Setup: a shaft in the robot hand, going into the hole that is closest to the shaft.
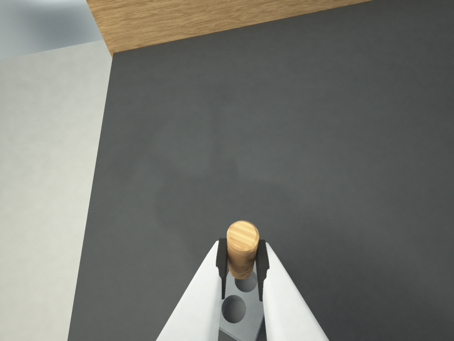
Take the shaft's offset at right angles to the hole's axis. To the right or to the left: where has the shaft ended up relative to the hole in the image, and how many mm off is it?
To the left, 3.1 mm
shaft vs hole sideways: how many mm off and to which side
3.1 mm, left
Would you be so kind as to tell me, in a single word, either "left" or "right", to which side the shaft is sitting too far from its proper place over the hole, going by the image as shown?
left
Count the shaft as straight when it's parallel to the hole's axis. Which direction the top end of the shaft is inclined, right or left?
It is inclined to the right.
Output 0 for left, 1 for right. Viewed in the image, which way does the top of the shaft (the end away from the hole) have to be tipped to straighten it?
0
